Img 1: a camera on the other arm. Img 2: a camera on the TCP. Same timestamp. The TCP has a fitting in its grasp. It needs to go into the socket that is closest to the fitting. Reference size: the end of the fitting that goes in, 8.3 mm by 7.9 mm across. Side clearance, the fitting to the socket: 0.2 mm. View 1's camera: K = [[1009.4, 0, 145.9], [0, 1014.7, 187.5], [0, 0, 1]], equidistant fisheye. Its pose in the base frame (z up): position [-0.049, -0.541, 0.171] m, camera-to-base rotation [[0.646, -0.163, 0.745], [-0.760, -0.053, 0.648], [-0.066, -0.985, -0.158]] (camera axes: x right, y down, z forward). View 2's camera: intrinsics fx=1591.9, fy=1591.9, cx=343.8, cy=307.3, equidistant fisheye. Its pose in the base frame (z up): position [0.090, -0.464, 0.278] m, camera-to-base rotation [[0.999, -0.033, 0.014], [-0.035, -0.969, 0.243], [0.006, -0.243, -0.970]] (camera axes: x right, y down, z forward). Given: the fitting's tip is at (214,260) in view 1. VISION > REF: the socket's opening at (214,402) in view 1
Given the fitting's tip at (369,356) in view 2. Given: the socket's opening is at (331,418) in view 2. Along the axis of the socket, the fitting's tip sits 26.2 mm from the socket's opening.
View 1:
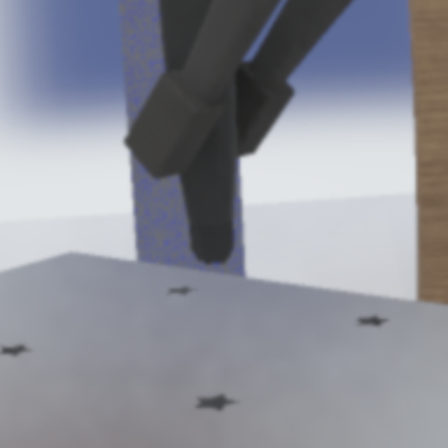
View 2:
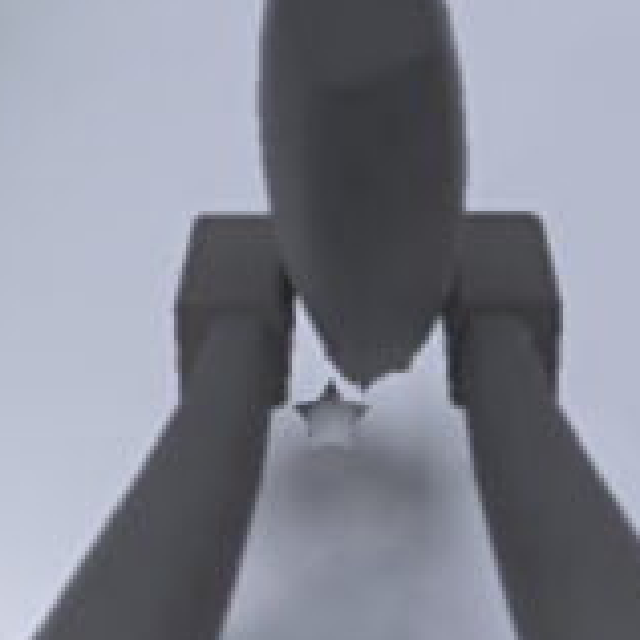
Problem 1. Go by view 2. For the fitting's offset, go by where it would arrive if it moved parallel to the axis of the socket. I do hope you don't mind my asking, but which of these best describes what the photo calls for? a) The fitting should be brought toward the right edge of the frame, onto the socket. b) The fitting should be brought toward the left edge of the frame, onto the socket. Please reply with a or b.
b
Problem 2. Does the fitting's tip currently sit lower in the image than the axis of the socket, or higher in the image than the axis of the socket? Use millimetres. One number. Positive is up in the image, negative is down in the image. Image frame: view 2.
1.4
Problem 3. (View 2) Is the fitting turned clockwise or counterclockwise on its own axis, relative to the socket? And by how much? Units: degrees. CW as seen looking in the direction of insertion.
counterclockwise, 27°
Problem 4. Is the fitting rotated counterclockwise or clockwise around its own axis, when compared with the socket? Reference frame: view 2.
counterclockwise
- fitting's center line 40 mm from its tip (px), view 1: (197,41)
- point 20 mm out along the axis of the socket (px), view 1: (209,299)
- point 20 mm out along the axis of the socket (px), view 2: (330,383)
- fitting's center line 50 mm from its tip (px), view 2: (364,195)
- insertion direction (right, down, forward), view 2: [-0.01, 0.24, 0.97]
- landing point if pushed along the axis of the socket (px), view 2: (364,405)
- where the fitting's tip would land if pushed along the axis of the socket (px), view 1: (221,394)
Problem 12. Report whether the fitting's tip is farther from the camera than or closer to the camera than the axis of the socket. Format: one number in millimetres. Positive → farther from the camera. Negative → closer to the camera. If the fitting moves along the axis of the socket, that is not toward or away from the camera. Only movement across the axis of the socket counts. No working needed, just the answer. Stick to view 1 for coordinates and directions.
3.8
